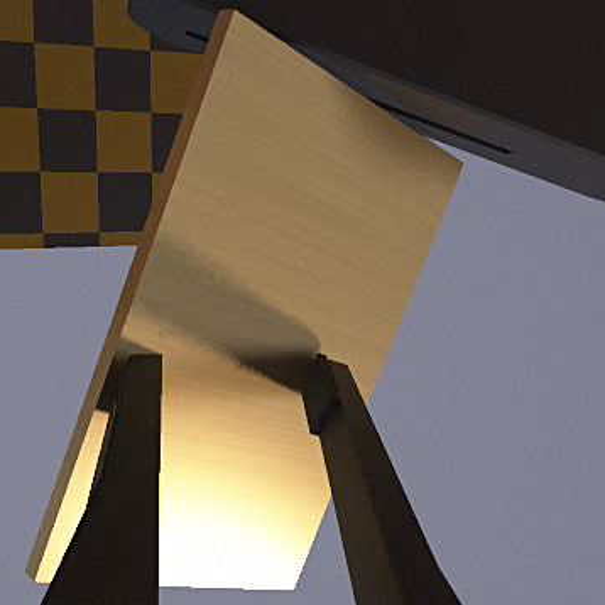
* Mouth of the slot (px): [354, 94]
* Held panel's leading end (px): [358, 96]
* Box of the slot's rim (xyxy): [184, 30, 515, 153]
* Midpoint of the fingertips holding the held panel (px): [238, 348]
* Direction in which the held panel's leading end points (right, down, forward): [0.34, -0.93, -0.15]
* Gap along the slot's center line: 0.2 cm
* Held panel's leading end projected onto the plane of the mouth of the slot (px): [362, 84]
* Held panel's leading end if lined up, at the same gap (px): [350, 106]

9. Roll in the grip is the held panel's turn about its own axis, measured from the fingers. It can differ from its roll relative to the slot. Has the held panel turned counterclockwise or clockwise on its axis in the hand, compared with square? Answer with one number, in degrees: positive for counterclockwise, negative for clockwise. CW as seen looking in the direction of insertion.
-31

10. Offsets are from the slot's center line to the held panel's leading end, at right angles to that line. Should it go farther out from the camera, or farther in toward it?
Farther out from the camera, 10 mm.

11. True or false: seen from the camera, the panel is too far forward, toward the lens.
True

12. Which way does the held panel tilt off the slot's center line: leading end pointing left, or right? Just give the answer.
Right

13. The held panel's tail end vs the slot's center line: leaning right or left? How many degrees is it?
Left, 2 deg

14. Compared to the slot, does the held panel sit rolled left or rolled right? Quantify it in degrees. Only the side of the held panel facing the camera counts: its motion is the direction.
Right, 31 deg

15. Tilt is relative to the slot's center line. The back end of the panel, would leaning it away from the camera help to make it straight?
Yes

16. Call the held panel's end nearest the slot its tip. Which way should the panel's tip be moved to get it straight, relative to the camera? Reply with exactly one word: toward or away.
toward
